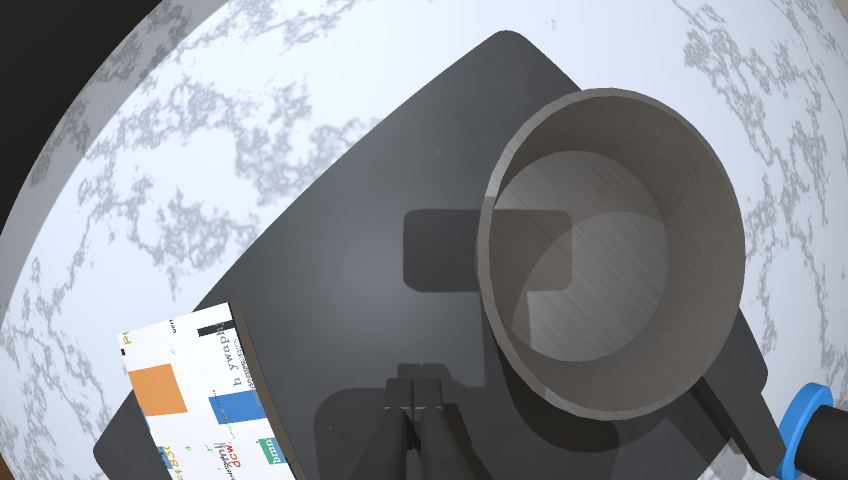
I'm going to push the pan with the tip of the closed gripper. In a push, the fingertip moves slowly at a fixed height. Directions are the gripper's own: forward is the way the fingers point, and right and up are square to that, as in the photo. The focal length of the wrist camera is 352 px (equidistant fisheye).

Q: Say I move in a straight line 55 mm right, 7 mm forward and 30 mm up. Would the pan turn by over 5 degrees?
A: No.

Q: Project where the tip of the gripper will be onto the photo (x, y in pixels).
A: (551, 318)

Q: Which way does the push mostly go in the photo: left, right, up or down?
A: right

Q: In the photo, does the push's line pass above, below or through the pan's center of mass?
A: Through it

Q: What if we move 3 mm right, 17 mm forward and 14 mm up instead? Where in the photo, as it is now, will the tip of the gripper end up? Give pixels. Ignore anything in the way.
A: (419, 348)

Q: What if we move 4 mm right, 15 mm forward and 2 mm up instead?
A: (423, 375)
